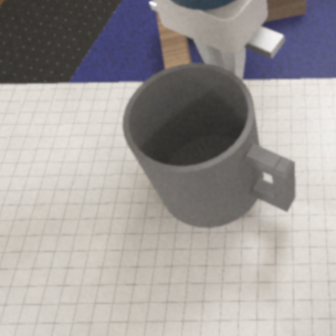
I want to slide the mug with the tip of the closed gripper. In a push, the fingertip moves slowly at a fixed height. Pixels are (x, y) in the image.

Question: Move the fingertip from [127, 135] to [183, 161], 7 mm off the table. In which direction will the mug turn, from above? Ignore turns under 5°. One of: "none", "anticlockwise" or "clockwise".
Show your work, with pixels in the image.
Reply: In the image, it goes mostly right.
The center of mass is at [211, 157]. Projected to the push's height, it's at [217, 177].
The push's line passes through the center of mass.
Pushing right, through the center of mass, slides it with almost no turn.
Answer: none
